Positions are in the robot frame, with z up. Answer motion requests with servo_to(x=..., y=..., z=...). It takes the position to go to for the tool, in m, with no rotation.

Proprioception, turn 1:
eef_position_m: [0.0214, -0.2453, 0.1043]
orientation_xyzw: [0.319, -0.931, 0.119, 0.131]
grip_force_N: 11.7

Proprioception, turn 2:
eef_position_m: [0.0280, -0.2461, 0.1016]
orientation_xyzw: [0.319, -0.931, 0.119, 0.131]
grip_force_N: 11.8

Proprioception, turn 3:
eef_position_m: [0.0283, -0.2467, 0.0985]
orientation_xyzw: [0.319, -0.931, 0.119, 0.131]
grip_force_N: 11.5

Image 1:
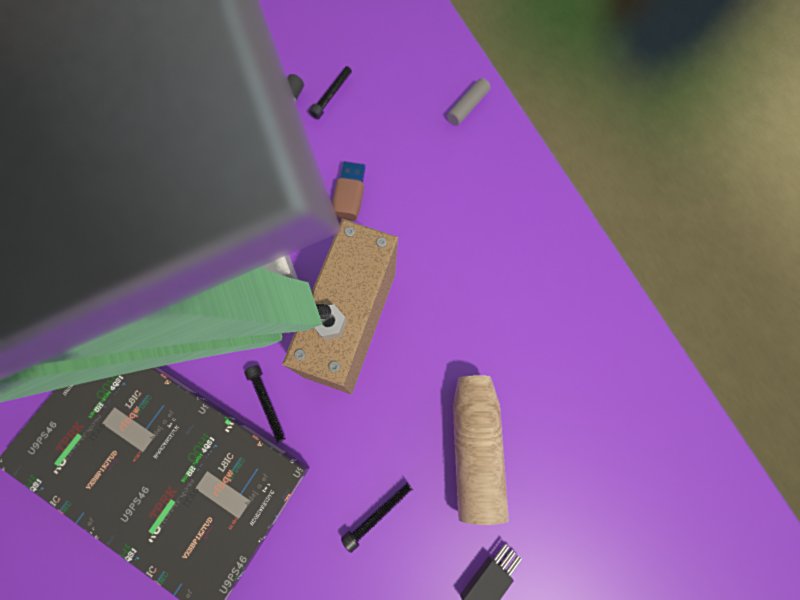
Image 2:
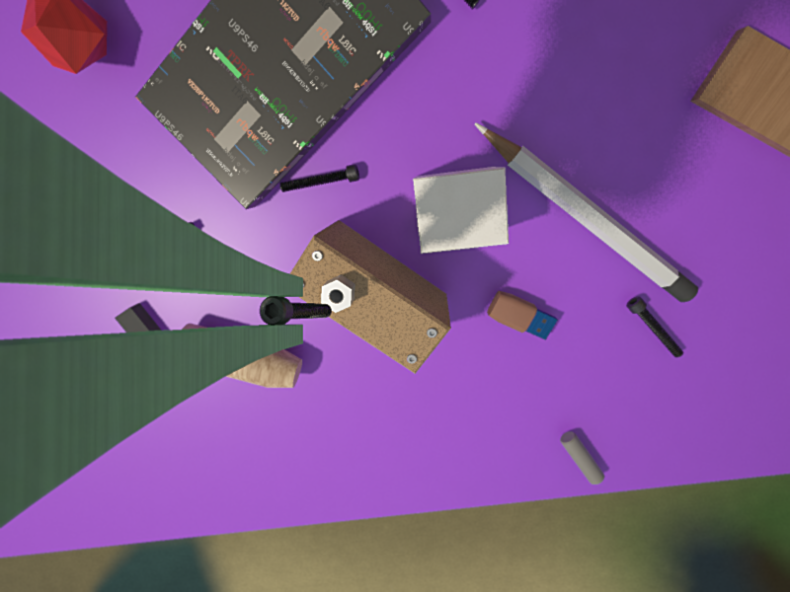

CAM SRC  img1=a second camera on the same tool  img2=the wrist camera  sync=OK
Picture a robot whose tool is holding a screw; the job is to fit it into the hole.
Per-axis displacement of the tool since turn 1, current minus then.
[0.0069, -0.0014, -0.0058]

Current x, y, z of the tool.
[0.0283, -0.2467, 0.0985]
